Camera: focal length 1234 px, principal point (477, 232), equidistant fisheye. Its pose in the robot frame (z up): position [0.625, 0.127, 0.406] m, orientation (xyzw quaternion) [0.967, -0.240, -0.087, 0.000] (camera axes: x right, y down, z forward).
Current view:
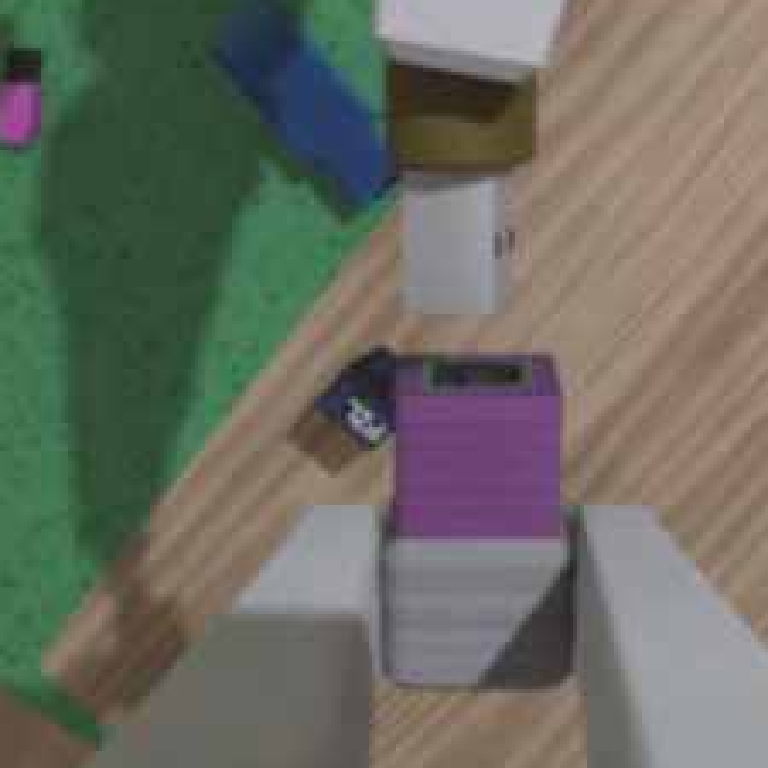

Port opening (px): (477, 373)
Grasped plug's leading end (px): (462, 307)
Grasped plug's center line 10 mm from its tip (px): (462, 187)
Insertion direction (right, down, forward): [0.00, 0.99, 0.15]
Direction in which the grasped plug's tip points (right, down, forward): [0.00, 0.99, 0.15]
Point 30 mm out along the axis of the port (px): (477, 37)
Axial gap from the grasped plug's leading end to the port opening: 8 mm
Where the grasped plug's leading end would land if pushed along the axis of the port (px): (463, 397)
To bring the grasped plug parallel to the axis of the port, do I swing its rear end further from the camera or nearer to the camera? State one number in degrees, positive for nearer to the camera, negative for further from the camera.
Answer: 0
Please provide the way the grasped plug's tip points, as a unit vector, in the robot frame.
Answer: [-0.48, -0.87, -0.10]
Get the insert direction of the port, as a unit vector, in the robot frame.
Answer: [-0.48, -0.87, -0.10]
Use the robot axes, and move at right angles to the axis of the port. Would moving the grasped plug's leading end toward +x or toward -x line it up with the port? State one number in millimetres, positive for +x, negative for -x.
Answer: 0
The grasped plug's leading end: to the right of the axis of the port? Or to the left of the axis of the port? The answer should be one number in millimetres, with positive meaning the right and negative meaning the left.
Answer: -1
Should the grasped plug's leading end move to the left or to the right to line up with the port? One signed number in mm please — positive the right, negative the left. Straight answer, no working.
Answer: 1
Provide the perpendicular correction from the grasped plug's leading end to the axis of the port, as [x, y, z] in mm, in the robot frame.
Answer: [0.3, 0.7, -7.7]
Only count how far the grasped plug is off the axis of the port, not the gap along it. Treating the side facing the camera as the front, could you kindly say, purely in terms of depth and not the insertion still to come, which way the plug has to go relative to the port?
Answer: Toward the back
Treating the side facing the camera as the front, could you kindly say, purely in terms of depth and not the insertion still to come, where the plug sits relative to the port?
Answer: In front of it
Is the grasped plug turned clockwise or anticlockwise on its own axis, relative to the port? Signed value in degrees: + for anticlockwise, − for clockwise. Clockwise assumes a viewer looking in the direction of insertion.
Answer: -20
